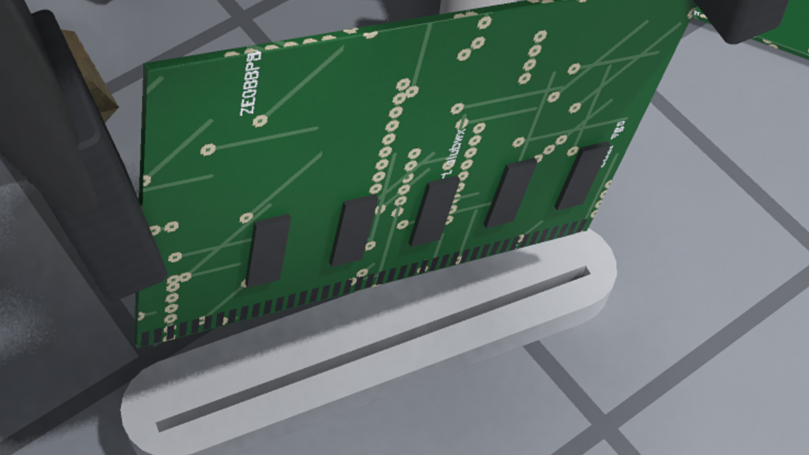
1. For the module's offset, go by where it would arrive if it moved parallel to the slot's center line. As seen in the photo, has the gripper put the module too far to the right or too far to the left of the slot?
It has put it too far to the left.

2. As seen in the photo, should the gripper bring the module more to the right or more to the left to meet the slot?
It should bring it more to the right.

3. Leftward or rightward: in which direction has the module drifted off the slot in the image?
Leftward

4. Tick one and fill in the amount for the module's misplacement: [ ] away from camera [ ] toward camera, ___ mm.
Away from camera, 2.5 mm

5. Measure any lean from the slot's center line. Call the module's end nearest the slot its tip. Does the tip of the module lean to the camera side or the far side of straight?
It leans to the camera side, by 11°.

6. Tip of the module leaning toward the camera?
Yes

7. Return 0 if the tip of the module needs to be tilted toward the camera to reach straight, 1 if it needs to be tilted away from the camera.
1

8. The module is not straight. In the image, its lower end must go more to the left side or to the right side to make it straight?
right

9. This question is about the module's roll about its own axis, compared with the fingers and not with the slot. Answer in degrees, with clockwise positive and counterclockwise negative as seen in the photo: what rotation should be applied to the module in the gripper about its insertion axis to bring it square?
+2°

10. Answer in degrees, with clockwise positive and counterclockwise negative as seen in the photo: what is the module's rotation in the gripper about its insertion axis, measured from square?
-2°

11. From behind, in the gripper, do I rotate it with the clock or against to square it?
with
